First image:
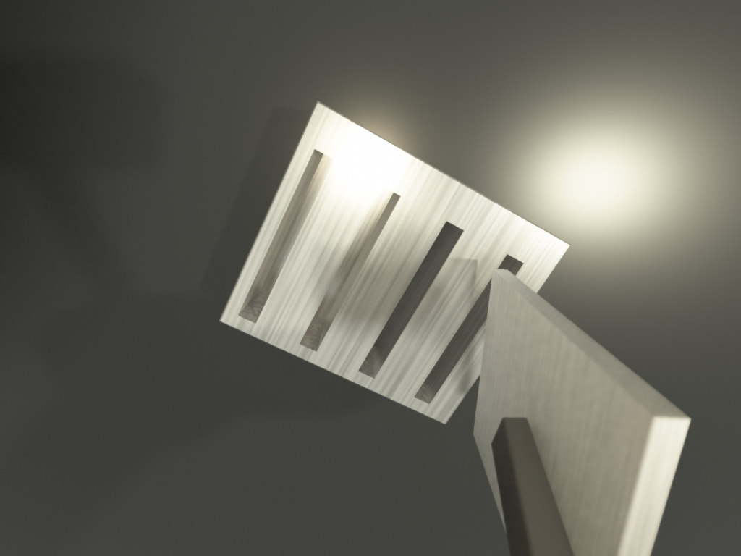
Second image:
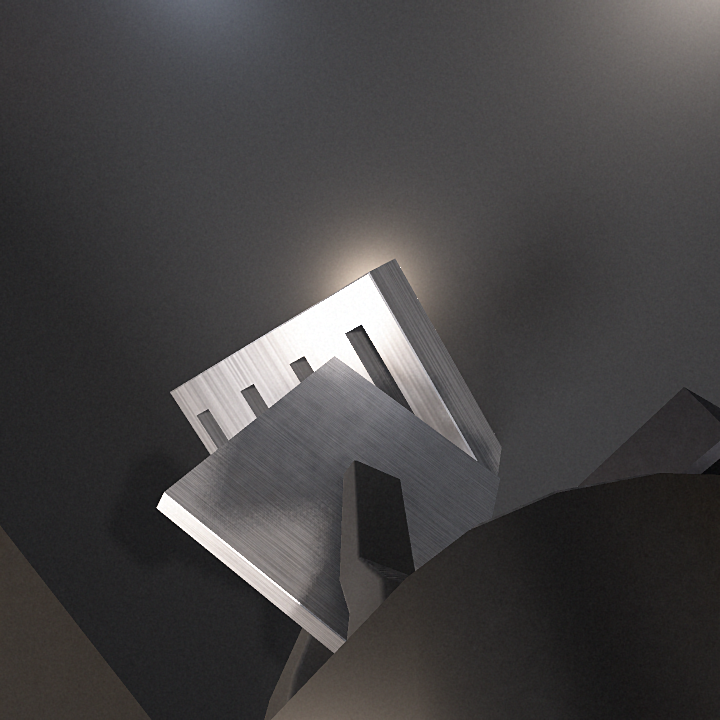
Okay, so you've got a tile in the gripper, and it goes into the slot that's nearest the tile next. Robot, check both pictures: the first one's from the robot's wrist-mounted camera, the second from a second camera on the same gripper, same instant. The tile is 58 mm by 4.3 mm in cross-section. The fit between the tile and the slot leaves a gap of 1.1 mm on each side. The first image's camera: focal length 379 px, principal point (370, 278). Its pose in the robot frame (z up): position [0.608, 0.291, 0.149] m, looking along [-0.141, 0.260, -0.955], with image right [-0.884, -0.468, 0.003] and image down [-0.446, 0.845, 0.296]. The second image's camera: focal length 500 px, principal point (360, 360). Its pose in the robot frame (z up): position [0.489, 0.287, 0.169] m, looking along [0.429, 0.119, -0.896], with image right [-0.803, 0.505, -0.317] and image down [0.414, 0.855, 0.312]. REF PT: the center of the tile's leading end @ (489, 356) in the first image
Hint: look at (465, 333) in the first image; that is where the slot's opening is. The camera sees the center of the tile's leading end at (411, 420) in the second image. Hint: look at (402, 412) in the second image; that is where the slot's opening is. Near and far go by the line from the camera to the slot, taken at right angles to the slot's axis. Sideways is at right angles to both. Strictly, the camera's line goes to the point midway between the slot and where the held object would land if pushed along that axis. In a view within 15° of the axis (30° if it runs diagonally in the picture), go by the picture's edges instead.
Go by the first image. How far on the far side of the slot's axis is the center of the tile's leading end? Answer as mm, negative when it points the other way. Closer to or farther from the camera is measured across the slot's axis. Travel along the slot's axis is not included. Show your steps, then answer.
The first image: leading end at (489, 356), slot at (465, 333)
The second image: leading end at (411, 420), slot at (402, 412)
Let g be the gap along the axis, d the offset away from the first image's camera, and s the offset to the right in the first image
s ≈ 2.7 mm
In the first image it looks 9.6 mm out along the axis: 0.49 g + 0.87 d - 0.02 s = 9.6
In the second image it looks 0.5 mm out along the axis: 0.47 g - 0.41 d - 0.78 s = 0.5
Solving: g = 10.2 mm, d = 5.3 mm
Answer: 5.3

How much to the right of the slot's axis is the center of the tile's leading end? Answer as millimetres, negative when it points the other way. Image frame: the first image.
2.7

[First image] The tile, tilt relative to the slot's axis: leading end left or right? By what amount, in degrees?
Right, 1 deg

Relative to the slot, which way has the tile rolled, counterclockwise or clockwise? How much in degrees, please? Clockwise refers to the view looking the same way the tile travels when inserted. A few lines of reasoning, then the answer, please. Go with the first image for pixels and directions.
Across its leading end, its midline runs from (482, 356) to (495, 357)
Matched to the slot, that would run from (483, 353) to (494, 359)
So it's rolled about 26° counterclockwise
Answer: Counterclockwise, 26 deg

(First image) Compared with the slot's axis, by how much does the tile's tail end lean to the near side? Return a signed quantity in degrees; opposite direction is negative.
2

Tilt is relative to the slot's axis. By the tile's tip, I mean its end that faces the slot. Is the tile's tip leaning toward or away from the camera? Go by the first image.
It's leaning away from the camera.
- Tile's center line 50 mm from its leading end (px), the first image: (556, 479)
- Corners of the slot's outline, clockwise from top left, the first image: (507, 254), (523, 263), (429, 404), (413, 396)
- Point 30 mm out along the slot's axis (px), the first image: (493, 382)
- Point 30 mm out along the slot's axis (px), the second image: (374, 459)
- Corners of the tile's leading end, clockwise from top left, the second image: (334, 355), (500, 477), (490, 487), (328, 366)
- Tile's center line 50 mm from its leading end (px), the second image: (344, 529)
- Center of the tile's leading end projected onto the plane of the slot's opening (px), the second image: (419, 406)
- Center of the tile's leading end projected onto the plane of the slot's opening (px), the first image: (480, 342)

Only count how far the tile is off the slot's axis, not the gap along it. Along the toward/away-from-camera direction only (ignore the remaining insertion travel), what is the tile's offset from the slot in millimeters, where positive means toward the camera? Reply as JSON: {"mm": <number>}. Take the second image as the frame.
{"mm": 4.8}
